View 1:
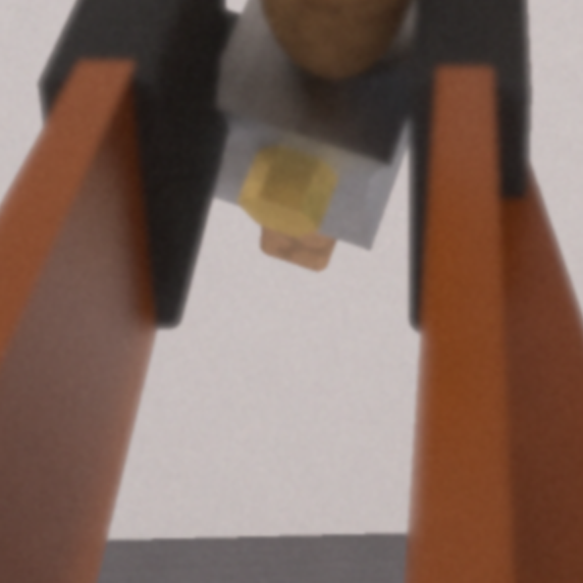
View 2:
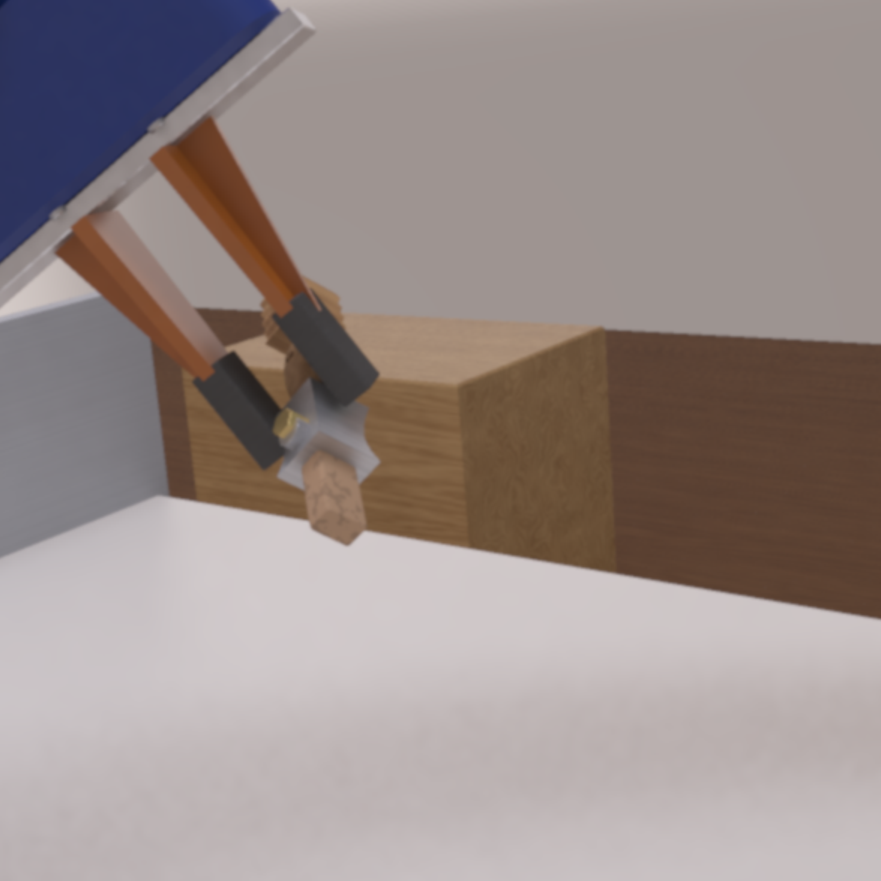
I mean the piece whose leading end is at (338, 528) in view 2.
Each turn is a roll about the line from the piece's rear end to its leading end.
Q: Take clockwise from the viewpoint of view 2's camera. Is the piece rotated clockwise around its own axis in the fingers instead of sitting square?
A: no

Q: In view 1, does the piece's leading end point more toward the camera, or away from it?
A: away

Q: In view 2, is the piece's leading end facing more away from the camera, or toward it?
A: toward
